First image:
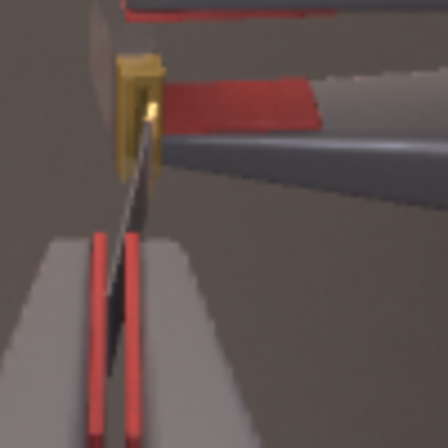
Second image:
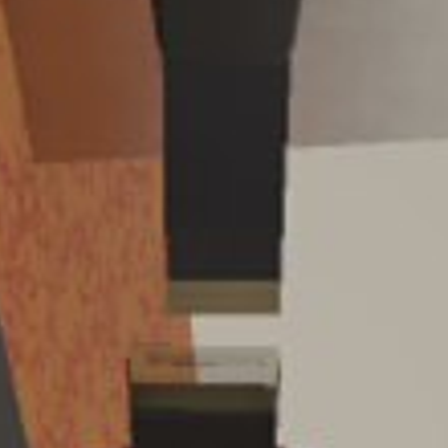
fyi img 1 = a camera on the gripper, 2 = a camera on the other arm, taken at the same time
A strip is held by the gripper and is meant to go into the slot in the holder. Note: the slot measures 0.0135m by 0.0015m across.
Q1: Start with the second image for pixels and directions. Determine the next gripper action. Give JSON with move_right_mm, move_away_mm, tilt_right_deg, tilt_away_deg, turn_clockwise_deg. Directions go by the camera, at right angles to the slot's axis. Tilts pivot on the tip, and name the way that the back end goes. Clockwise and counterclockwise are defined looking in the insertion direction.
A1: {"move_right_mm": -2.2, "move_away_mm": 0.1, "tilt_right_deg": 0, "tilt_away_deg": -18, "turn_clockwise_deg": 0}

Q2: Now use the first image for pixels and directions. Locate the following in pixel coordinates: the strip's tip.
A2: [152, 143]

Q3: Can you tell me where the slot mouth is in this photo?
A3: [142, 129]

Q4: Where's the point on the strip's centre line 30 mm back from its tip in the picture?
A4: [119, 287]

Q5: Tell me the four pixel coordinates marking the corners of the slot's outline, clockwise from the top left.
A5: [137, 88], [148, 87], [146, 168], [136, 169]

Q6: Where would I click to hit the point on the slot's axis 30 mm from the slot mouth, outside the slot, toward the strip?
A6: [185, 265]

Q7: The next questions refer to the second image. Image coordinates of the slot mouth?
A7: [203, 359]

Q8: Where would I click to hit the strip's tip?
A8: [222, 313]

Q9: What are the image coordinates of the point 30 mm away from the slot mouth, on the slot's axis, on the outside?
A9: [203, 117]

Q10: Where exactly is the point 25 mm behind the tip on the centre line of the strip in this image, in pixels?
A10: [226, 76]

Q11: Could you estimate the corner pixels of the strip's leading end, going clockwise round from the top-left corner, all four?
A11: [165, 311], [280, 313], [280, 315], [164, 314]

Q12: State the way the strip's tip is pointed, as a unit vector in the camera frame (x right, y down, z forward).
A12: [-0.01, 0.87, 0.49]

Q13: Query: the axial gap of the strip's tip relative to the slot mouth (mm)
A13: 7 mm

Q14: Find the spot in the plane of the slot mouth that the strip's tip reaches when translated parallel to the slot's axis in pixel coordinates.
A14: [222, 360]

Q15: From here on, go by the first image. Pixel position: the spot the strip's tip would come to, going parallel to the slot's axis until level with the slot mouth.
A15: [143, 116]
